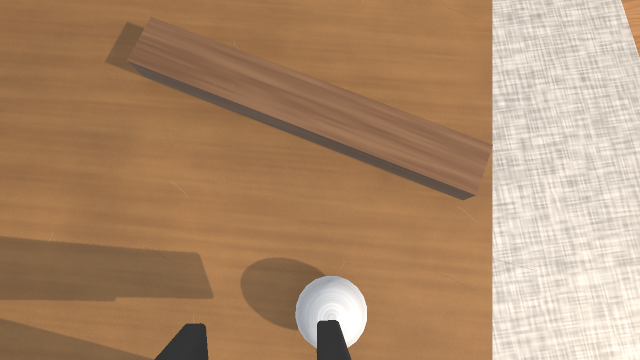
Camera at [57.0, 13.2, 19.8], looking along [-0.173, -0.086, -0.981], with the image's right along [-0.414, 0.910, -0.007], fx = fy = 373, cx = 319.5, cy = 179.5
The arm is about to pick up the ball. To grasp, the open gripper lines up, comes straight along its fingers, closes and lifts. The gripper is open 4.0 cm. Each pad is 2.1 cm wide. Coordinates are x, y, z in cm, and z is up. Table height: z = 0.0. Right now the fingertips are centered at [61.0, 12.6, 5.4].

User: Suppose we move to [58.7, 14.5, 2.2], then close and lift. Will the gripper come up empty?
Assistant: No

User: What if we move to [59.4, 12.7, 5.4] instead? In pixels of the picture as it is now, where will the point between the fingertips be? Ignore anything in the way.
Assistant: [282, 306]

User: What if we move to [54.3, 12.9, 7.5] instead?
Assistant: [347, 174]
